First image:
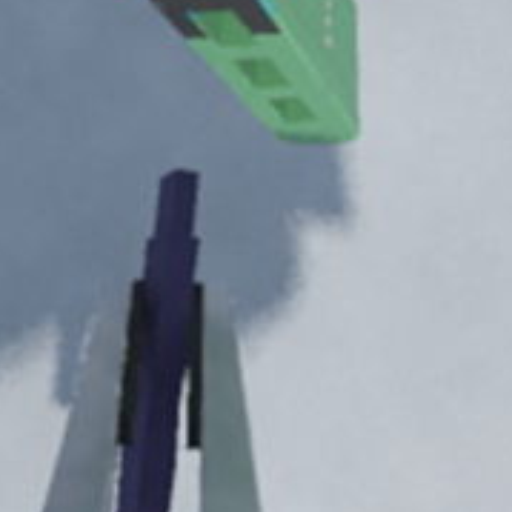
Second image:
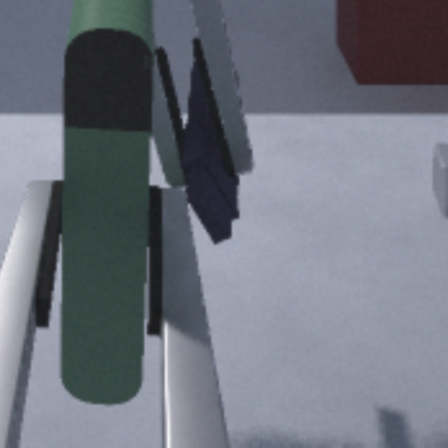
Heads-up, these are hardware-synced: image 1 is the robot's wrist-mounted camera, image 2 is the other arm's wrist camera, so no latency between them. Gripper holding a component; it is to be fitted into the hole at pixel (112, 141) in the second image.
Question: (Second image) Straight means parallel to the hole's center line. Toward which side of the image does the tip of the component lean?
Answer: Left

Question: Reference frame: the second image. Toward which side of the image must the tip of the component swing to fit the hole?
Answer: Right

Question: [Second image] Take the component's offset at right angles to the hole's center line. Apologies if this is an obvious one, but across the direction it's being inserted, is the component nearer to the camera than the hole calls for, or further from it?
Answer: further

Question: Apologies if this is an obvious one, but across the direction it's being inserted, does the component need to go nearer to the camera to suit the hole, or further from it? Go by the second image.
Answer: nearer

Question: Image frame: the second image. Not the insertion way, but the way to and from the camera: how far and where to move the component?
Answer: 23.3 mm closer to the camera

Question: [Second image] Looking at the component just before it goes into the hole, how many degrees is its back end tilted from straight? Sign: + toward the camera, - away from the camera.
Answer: -3°

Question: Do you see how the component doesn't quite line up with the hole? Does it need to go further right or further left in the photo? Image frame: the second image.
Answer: It needs to go further left.

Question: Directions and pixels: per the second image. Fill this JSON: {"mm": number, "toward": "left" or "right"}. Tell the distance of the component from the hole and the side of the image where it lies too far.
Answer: {"mm": 19.0, "toward": "right"}

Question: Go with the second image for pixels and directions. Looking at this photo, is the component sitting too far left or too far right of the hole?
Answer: It's sitting too far right.
